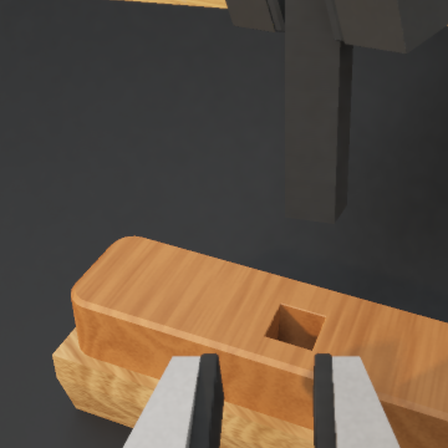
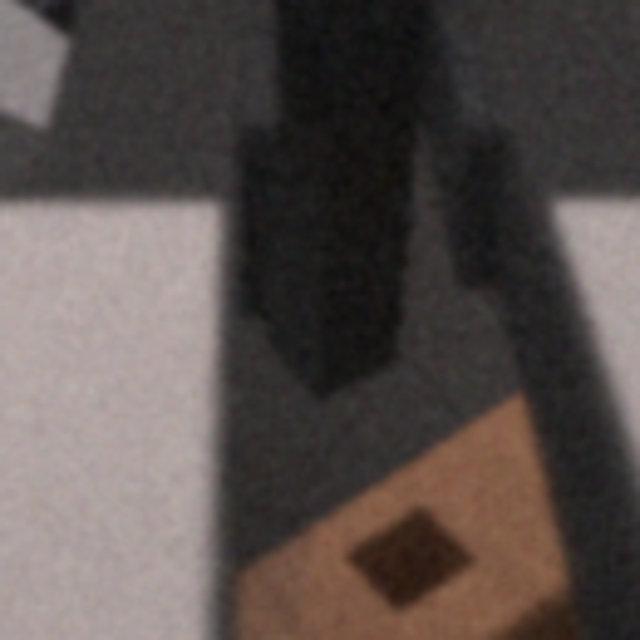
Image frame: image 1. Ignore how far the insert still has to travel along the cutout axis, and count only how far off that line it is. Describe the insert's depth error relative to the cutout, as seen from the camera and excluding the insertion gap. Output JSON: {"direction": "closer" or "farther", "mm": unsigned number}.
{"direction": "closer", "mm": 1.6}
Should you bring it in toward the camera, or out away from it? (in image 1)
Out away from it
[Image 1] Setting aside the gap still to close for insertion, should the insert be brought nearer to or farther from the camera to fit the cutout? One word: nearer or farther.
farther
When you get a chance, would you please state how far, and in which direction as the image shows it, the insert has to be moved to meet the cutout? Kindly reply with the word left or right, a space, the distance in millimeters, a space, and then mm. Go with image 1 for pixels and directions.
left 1.1 mm
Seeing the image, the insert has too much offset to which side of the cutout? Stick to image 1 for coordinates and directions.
The right
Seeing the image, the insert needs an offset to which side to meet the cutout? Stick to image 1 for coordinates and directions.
The left
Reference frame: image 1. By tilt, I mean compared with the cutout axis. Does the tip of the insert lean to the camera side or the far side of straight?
It leans to the camera side, by 13°.
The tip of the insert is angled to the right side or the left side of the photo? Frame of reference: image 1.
It is angled to the right side.
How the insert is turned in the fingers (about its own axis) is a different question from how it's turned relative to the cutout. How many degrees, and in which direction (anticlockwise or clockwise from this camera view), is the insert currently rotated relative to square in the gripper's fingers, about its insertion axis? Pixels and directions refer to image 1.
31°, anticlockwise
